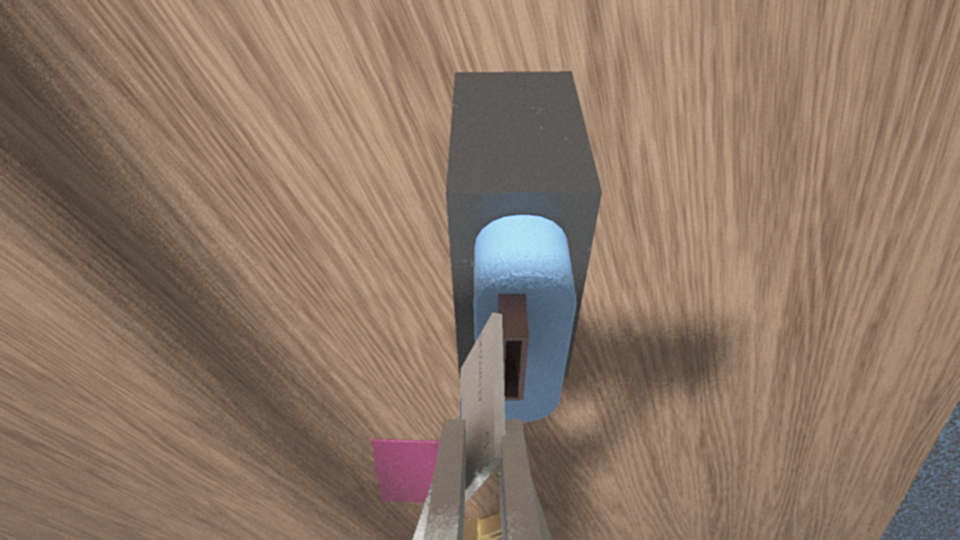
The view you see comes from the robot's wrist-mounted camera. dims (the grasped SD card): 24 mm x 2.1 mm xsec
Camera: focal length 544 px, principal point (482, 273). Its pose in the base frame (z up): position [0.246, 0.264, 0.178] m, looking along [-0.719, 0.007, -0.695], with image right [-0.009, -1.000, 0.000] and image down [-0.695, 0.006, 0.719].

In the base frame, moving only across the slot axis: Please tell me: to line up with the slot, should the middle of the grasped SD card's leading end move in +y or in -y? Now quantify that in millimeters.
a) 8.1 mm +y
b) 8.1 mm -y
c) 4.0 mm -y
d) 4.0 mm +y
b

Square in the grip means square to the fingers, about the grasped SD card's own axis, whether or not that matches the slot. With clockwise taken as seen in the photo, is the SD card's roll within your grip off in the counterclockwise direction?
No

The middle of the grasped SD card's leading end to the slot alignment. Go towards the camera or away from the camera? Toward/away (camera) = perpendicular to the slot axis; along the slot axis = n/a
away

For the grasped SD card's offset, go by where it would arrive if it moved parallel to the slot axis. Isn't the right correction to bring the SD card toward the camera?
No

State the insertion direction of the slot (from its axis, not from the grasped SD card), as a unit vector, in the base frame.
[0.00, 0.00, -1.00]

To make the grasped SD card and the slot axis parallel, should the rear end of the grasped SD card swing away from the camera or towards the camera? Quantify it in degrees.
2.4 deg towards

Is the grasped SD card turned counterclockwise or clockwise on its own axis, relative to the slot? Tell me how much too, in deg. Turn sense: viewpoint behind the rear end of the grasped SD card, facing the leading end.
18.8 deg clockwise

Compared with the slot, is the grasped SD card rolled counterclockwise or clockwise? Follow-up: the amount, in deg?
18.8 deg clockwise

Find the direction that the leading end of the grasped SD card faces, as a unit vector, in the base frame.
[0.04, 0.00, -1.00]

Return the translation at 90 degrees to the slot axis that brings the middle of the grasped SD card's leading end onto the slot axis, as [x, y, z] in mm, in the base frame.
[-15.7, -8.1, 0.0]

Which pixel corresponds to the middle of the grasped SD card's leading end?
(479, 342)

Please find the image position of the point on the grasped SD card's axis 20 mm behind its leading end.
(479, 423)

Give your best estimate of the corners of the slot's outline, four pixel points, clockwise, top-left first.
(505, 341), (522, 341), (518, 398), (503, 398)

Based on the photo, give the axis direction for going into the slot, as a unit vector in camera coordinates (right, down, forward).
[0.00, -0.72, 0.70]

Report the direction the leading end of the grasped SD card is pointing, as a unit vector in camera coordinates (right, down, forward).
[0.00, -0.75, 0.66]

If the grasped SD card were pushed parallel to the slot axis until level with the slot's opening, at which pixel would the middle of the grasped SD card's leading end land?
(480, 334)

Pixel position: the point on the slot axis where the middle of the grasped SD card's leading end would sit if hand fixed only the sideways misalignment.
(512, 380)

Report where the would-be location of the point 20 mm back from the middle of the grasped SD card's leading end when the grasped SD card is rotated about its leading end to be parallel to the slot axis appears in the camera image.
(479, 421)
